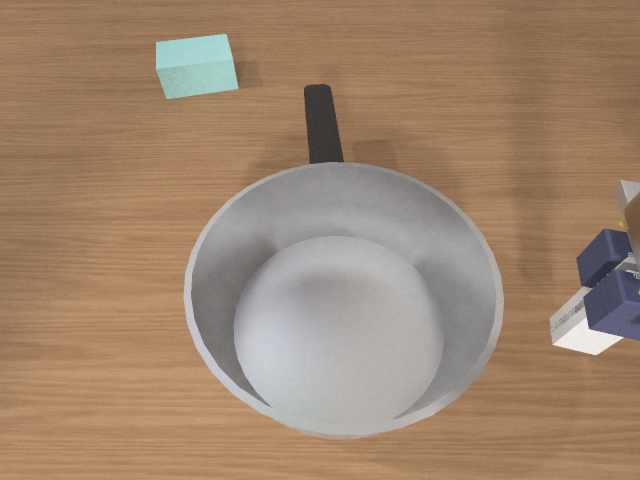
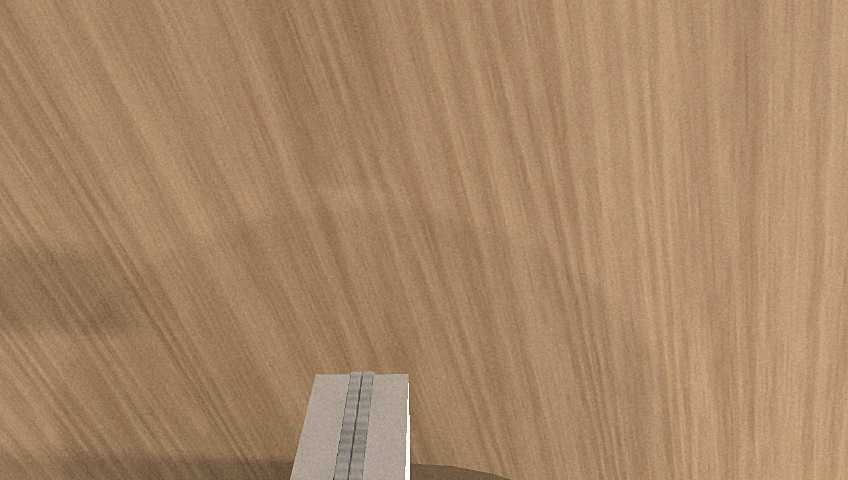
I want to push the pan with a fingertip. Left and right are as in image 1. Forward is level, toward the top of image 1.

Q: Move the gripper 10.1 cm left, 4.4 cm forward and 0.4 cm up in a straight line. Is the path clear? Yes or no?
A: No
